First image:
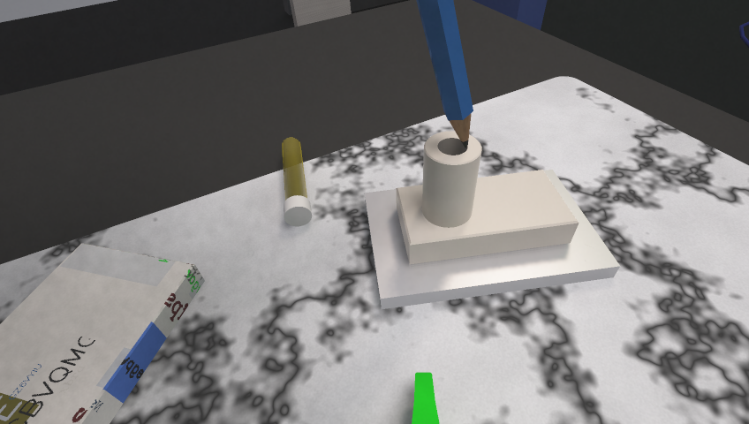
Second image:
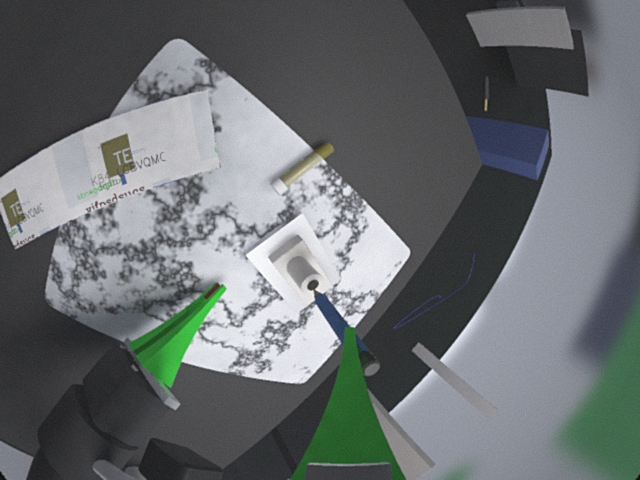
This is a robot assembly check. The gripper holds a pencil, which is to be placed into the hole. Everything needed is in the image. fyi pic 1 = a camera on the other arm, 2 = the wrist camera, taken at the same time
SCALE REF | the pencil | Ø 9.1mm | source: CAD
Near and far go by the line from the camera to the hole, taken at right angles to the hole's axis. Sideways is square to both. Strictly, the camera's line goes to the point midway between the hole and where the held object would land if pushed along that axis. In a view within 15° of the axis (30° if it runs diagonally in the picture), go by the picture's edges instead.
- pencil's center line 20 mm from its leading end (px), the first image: (455, 97)
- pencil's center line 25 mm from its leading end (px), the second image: (324, 304)
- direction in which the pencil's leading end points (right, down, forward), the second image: [-0.30, -0.20, 0.93]
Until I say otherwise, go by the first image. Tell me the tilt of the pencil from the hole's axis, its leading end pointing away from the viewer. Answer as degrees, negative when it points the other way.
8.4
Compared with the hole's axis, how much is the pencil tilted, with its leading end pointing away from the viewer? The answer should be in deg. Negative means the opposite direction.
8.4
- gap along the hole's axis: 0.2 mm
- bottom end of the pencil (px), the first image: (466, 147)
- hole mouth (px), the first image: (452, 146)
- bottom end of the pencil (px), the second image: (313, 289)
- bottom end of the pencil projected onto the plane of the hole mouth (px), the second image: (313, 289)
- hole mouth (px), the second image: (313, 285)
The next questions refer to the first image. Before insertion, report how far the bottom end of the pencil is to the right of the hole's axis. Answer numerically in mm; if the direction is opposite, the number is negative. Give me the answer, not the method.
4.4
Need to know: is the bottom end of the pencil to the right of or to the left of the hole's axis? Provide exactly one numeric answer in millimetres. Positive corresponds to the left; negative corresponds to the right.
-4.4
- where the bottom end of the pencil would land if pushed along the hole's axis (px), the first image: (466, 147)
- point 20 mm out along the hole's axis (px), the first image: (457, 90)
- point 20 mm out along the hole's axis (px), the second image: (326, 300)
